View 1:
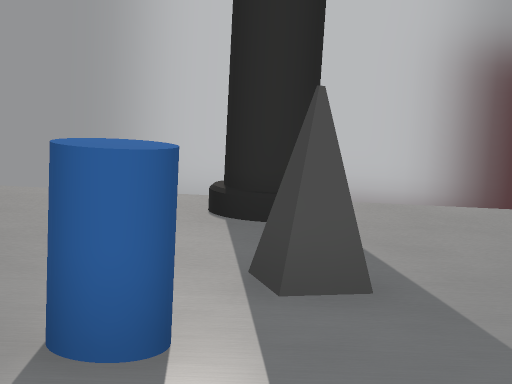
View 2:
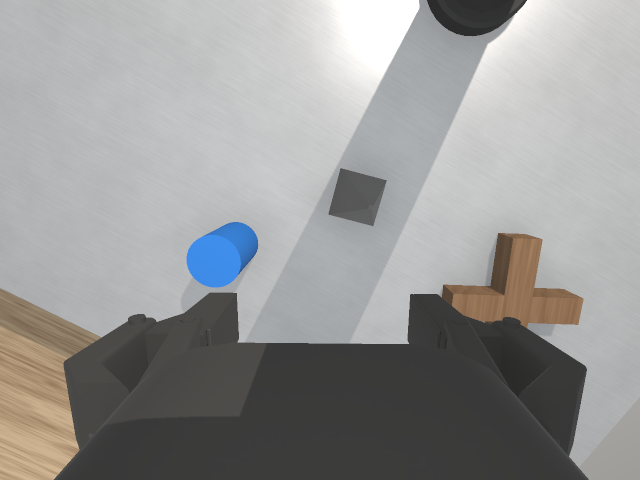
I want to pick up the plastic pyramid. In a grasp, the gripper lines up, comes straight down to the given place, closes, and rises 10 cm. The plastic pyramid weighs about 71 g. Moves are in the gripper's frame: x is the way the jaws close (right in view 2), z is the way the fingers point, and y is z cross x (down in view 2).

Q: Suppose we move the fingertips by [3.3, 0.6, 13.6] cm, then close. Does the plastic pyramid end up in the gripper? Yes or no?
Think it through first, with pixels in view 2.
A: Open fingertips: [324, 250] and [406, 251]
Their height above the table: 7.6 cm
Way in: clear.
Between the pads: nothing. They close 2.0 cm to the side of it.
Answer: No
